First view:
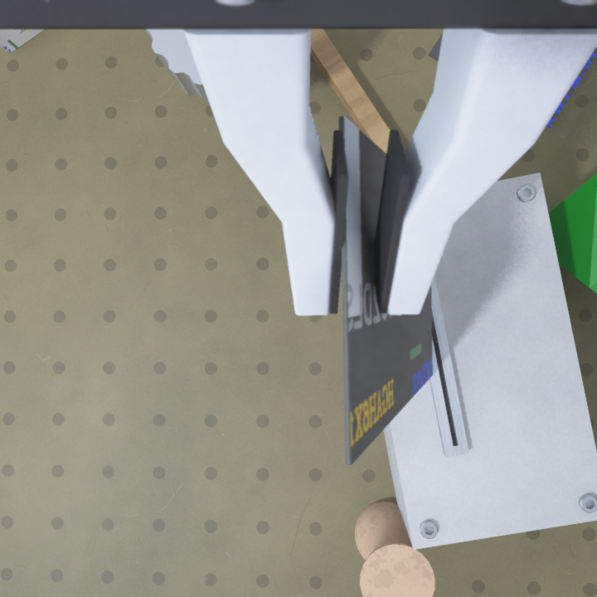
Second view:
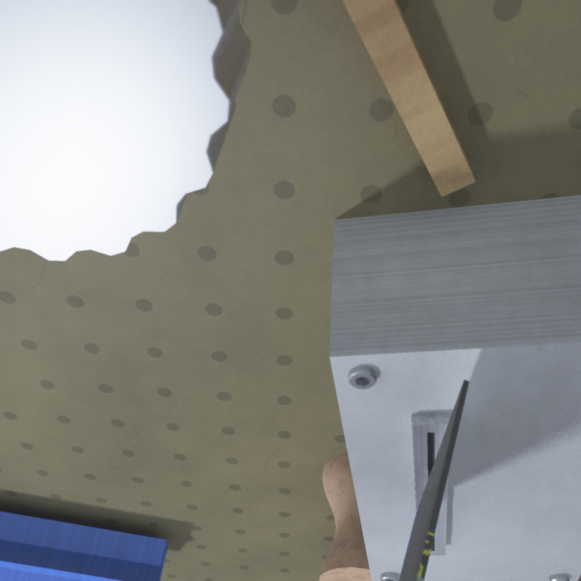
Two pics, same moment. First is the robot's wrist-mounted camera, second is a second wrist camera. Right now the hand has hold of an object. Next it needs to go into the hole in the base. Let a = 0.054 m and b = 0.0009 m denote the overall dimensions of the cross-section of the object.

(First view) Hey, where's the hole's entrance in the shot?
(438, 355)

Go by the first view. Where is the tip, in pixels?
(429, 284)

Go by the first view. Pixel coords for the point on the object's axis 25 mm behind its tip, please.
(414, 285)

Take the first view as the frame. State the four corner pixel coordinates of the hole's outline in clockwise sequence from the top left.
(418, 268), (423, 267), (457, 442), (452, 443)

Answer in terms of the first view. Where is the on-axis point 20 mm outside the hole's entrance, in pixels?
(452, 360)

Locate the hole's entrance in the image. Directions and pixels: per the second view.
(431, 500)

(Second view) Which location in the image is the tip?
(438, 457)

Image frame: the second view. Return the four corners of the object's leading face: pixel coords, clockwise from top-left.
(462, 383), (467, 385), (421, 510), (417, 509)

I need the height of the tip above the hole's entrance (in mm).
1.8

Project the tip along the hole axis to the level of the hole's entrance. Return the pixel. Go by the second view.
(437, 449)

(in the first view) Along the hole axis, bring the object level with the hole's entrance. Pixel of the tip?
(428, 284)

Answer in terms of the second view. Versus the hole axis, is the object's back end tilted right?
no

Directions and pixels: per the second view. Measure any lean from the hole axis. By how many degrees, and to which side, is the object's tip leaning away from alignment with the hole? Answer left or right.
19 degrees, right

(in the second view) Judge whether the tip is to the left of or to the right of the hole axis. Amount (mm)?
2.6 mm right

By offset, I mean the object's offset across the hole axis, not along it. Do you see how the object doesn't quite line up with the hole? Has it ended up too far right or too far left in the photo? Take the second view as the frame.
It's ended up too far right.

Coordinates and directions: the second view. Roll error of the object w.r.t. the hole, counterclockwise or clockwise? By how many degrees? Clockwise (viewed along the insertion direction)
10° clockwise

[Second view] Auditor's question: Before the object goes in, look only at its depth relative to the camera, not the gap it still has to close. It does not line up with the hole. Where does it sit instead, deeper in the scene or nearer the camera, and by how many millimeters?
Nearer the camera, 21.0 mm

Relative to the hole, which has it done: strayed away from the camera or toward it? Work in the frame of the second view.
toward

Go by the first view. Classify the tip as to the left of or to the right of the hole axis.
left

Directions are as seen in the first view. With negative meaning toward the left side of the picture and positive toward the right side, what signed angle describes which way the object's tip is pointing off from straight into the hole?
+18°

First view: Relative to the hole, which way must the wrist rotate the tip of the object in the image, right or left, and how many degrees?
Left, 18 degrees
